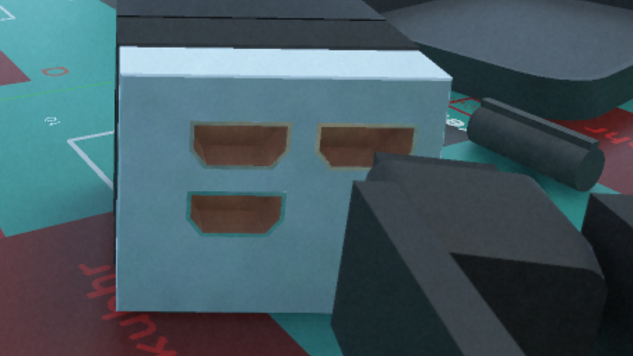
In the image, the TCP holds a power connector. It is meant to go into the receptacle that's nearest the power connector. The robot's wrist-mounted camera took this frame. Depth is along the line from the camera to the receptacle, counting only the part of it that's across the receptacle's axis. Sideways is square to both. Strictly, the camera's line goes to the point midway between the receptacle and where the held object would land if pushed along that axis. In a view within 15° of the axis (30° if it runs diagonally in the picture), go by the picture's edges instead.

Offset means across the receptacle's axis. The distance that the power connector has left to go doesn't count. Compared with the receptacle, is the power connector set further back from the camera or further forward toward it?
Further forward
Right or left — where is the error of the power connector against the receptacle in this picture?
Right
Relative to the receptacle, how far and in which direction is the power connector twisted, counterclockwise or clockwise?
It's twisted 2° clockwise.
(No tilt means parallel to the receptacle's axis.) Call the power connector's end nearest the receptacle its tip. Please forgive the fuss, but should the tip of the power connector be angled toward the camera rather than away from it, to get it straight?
Yes
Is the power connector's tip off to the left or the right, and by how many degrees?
The right, 5°
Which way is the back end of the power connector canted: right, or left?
It's canted left.
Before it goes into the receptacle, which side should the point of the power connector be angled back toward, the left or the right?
It should be angled back toward the left.
